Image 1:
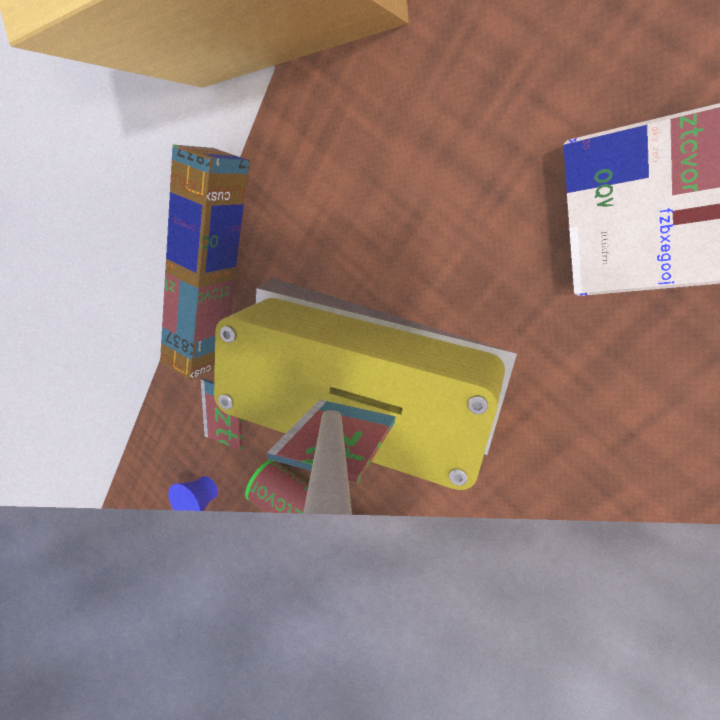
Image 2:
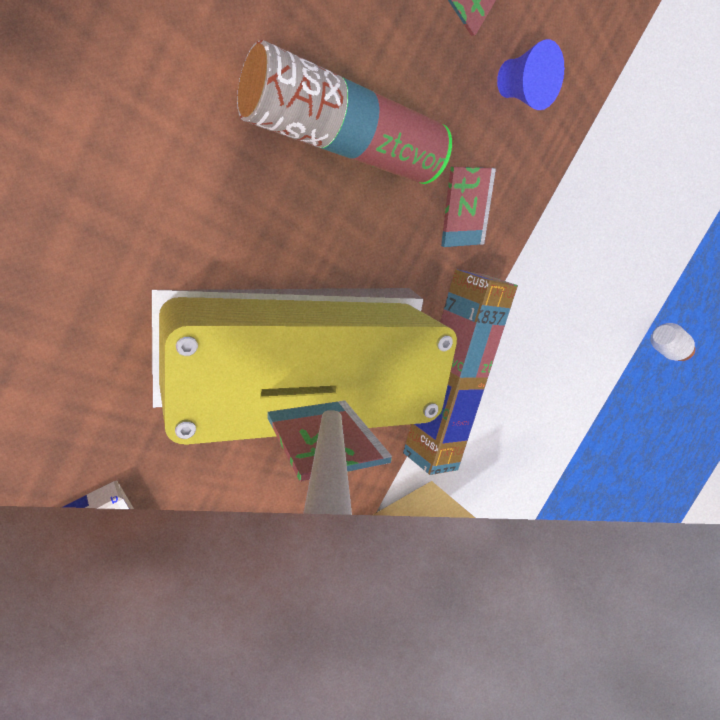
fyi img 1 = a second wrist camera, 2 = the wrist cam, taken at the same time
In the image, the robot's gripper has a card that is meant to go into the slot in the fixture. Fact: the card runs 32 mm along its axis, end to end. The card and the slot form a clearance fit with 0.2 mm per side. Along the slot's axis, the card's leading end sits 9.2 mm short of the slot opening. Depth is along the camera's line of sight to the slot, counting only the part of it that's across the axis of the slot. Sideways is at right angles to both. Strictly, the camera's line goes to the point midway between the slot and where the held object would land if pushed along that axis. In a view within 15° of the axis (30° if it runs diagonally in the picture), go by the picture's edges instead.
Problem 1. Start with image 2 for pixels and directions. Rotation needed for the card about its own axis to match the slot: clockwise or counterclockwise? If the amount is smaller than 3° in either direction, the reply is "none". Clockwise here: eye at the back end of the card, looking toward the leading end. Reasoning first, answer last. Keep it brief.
Across its leading end, its midline runs from (267, 414) to (344, 403)
Matched to the slot, that would run from (267, 411) to (344, 406)
So it's rolled about 5° counterclockwise
Answer: clockwise
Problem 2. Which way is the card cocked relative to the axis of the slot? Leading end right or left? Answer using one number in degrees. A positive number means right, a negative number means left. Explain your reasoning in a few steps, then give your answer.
Leading end at (307, 408)
30 mm back along its center line: (344, 464)
If it were straight, that would be at (344, 464)
The difference has a component of 0.0 px left
At about 4.11 px/mm, that's 0.0 / 4.11 = 0.0 mm
Its back end leans asin(0.0 / 30) = 0° that way
Answer: 0
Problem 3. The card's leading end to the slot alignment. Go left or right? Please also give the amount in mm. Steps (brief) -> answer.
Leading end at (307, 408), slot at (300, 391)
Gap along the axis ≈ 9.2 mm
Pushed straight in, it lands at (298, 395)
Its miss has a component of 4.0 px left
Scale that way ≈ 3.23 px/mm
Offset = 4.0 / 3.23 = 1.2 mm
Answer: 1.2 mm right
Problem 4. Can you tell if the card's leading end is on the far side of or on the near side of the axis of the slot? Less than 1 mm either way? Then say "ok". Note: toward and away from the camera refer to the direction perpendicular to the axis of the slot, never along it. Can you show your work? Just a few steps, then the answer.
Image 2: leading end at (307, 408), slot at (300, 391)
Image 1: leading end at (356, 410), slot at (364, 400)
Let g be the gap along the axis, d the offset away from image 2's camera, and s the offset to the right in image 2
s ≈ -1.2 mm
In image 2 it looks 5.4 mm out along the axis: 0.52 g + 0.86 d + 0.01 s = 5.4
In image 1 it looks 3.7 mm out along the axis: 0.53 g - 0.41 d + 0.74 s = 3.7
Solving: g = 9.2 mm, d = 0.7 mm
Answer: ok
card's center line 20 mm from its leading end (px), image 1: (330, 443)
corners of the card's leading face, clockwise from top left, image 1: (320, 399), (395, 415), (395, 422), (319, 405)
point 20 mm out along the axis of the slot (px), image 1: (341, 430)
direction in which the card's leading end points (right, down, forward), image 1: [0.34, -0.34, 0.88]
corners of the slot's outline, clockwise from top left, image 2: (261, 389), (337, 385), (336, 393), (261, 397)
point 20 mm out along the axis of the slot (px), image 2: (321, 422)
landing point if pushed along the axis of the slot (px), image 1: (366, 397)
